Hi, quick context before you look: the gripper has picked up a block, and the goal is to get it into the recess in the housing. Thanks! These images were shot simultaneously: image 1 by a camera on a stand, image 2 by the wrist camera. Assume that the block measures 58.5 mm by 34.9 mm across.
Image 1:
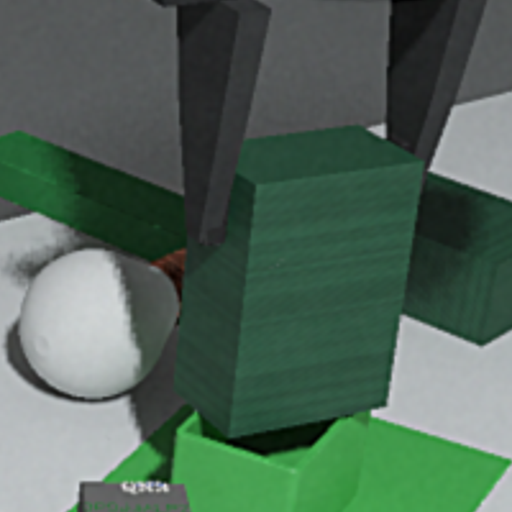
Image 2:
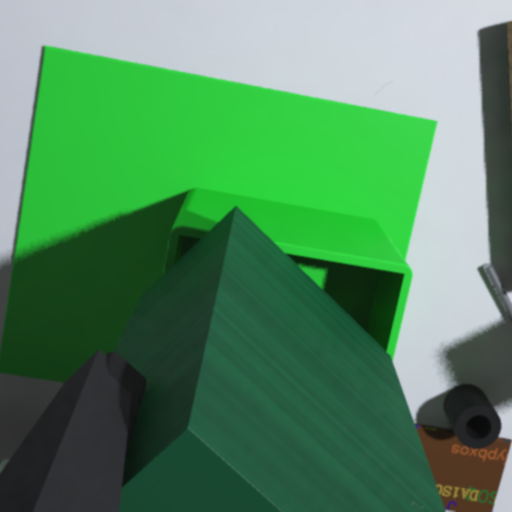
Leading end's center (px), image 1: x=279, y=398
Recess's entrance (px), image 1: x=278, y=409
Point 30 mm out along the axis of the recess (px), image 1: x=290, y=325
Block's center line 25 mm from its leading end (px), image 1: x=288, y=328
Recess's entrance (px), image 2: x=279, y=320
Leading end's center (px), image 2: x=267, y=325
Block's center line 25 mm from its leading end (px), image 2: x=266, y=383
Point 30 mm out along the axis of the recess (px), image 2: x=285, y=386
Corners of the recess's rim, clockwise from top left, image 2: x=179, y=234, x=404, y=273, x=375, y=400, x=155, y=366
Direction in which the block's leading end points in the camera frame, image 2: [-0.01, -0.16, 0.99]
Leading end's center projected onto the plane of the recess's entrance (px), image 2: x=267, y=322
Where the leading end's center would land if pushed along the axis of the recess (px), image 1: x=278, y=404
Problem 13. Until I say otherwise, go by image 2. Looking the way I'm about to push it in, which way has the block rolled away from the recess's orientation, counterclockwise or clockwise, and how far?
Clockwise, 35°.
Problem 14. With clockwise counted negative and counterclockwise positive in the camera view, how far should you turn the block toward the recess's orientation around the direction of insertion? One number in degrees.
+35°
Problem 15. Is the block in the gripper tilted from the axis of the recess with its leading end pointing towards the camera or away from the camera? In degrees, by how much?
1° towards
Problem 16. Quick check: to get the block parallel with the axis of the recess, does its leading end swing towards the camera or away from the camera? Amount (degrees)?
1° away
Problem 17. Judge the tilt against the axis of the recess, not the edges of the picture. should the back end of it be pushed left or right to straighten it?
right
